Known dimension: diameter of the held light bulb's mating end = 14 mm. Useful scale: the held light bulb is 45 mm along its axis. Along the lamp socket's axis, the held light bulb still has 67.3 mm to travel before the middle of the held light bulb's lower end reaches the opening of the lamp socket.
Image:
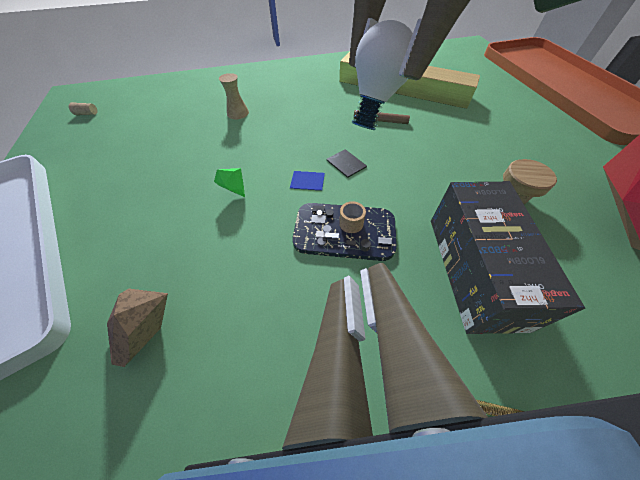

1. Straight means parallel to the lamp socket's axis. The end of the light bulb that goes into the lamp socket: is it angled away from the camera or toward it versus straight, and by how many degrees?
Toward the camera, 28°

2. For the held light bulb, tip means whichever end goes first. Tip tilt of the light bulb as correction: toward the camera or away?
As correction, the tip should be tilted 28° away from the camera.

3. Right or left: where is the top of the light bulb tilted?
right

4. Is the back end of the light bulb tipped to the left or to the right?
right

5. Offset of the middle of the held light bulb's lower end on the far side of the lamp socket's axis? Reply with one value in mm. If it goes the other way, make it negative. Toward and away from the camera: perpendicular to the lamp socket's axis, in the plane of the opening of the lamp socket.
1

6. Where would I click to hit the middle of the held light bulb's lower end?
(363, 126)

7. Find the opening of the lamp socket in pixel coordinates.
(353, 210)

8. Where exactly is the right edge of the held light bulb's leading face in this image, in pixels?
(375, 130)

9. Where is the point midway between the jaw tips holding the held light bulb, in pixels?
(380, 72)

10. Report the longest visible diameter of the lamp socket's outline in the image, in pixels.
20 px

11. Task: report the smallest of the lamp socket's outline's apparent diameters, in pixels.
15 px

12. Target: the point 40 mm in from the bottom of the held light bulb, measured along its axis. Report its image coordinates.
(393, 36)

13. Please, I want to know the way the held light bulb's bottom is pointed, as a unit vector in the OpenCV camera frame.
[-0.26, 0.84, 0.48]

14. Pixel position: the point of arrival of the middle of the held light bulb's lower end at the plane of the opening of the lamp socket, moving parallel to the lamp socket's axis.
(352, 210)

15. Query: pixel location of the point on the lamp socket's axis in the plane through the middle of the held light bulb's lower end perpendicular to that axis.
(364, 127)
